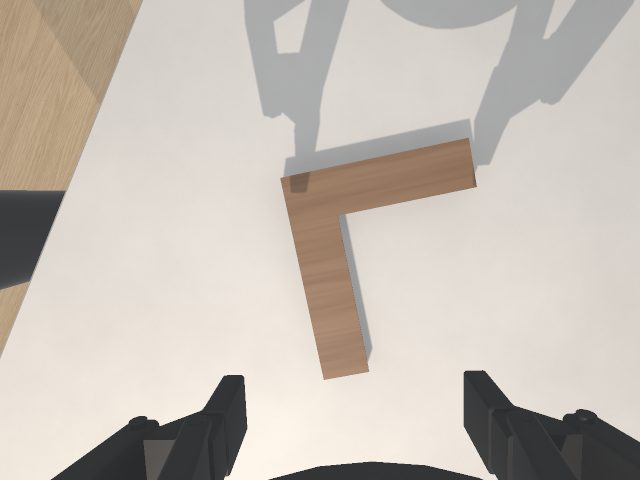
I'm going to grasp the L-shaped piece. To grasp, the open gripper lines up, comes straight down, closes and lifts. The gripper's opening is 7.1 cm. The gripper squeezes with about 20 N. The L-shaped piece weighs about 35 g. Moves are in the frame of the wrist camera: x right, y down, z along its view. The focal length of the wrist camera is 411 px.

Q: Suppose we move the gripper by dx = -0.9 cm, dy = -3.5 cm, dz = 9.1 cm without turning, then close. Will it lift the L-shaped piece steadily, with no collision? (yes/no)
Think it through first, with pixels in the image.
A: Open fingertips: (258, 274) and (387, 270)
Their height above the table: 0.6 cm
Way in: clear.
The fingers overlap it by 0.6 cm from their tips.
Width at the pads: 2.7 cm
Once gripped, the pads press on it head-on.
Weight: about 35 g
Center of mass: (354, 237), 2.5 cm horizontally from the middle of where it's gripped
The pads can hold that.
Answer: yes
